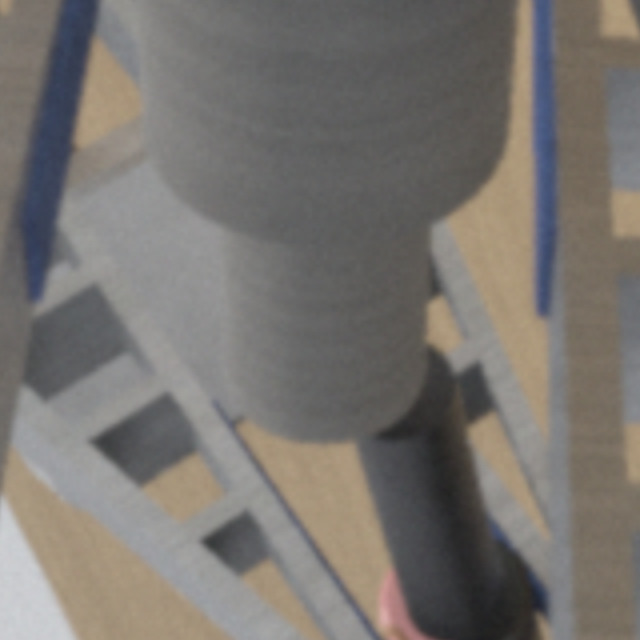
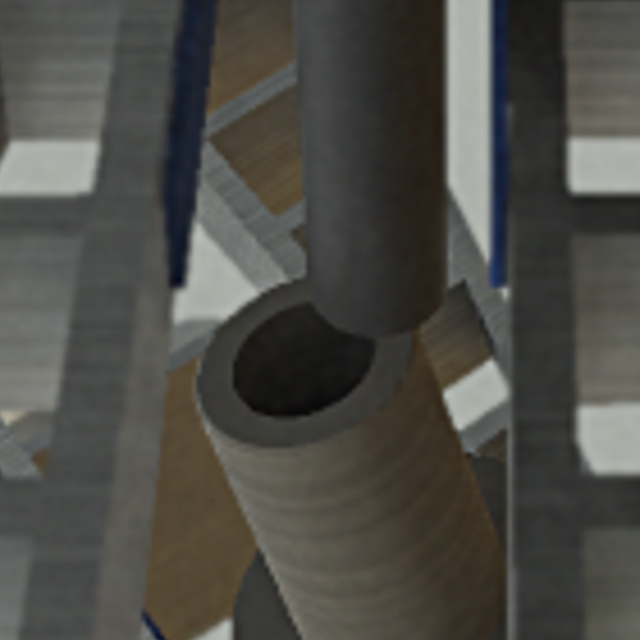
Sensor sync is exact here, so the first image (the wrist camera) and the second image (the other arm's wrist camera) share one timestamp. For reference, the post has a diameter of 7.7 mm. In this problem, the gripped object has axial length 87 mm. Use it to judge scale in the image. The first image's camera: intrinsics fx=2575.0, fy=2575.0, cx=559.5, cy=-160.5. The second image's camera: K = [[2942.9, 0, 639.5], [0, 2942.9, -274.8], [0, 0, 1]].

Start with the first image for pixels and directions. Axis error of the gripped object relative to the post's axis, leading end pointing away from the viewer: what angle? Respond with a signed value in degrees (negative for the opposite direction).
-10
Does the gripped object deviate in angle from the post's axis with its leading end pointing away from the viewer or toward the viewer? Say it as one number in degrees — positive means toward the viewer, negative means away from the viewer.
10
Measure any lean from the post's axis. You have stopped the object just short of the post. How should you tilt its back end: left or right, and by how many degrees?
Left, 12°
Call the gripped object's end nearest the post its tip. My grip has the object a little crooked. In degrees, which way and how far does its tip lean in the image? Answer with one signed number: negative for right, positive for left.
12°
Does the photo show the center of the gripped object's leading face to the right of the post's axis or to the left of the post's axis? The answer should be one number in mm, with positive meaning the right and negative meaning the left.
-4.2
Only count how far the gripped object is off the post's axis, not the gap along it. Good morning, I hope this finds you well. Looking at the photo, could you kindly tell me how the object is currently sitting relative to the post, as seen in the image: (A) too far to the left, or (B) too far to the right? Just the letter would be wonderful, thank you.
A
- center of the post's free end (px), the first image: (398, 388)
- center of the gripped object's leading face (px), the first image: (324, 368)
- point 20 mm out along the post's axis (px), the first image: (354, 224)
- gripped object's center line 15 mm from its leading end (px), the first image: (326, 199)
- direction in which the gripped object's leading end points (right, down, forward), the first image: [-0.06, 0.80, 0.60]
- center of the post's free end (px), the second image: (378, 279)
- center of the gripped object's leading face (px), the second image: (304, 358)
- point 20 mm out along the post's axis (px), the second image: (384, 488)
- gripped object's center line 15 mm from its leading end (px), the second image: (374, 525)
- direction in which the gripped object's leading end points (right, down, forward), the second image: [-0.21, -0.78, -0.59]
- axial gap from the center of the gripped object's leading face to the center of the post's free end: 6.2 mm
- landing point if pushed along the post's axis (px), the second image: (300, 290)
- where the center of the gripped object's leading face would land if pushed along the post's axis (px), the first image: (339, 415)
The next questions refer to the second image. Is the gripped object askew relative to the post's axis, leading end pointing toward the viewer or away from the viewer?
away
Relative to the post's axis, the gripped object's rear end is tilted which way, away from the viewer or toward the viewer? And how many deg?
7° toward
